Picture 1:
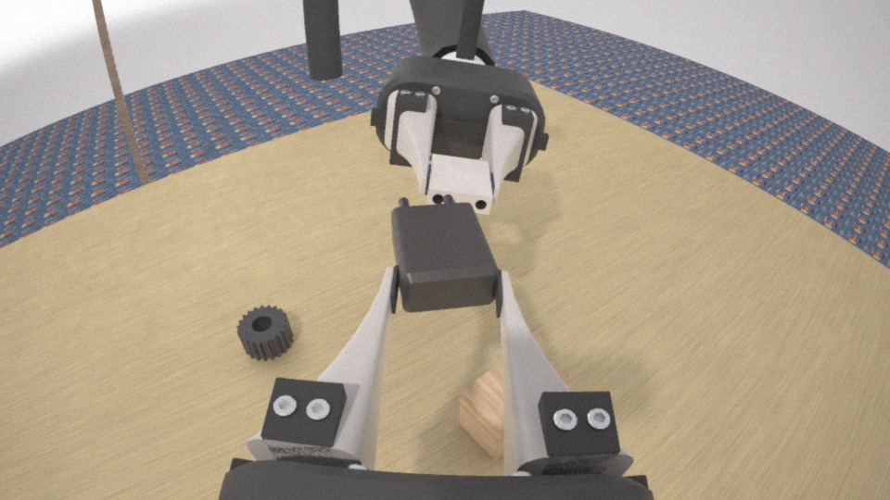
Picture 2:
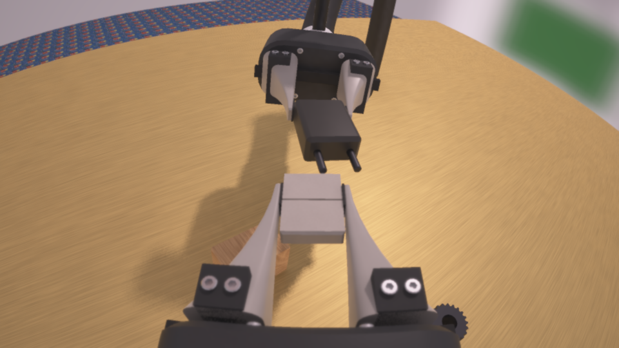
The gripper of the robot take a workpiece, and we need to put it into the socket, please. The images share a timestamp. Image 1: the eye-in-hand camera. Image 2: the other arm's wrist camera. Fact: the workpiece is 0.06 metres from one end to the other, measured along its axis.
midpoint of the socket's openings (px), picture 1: (459, 201)
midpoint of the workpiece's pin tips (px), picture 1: (425, 199)
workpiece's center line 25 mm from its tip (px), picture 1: (434, 233)
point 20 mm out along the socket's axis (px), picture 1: (459, 227)
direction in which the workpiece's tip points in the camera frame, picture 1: [-0.17, -0.60, 0.78]
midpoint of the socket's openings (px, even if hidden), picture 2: (312, 180)
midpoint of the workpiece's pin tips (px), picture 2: (341, 170)
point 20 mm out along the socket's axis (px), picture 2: (312, 155)
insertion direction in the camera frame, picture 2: [0.00, 0.68, -0.73]
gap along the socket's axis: 5.1 mm
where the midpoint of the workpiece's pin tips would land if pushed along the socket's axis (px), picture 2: (341, 177)
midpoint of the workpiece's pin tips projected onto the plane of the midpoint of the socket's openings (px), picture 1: (426, 193)
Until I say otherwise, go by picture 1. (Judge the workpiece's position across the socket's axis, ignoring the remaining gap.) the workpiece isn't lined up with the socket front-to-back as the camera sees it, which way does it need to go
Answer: back, away from the camera
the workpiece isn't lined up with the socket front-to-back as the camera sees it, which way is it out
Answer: forward, toward the camera
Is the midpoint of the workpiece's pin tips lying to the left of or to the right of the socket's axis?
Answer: left
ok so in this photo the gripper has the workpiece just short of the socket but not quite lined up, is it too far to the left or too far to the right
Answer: too far to the left
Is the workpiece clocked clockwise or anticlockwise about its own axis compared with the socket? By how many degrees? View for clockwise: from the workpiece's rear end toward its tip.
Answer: anticlockwise, 6°
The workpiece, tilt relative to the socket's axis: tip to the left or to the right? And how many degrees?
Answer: left, 11°
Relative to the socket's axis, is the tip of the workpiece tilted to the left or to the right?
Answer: left
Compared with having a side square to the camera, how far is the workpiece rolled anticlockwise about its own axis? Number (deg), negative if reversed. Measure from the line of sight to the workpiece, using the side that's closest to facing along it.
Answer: -13
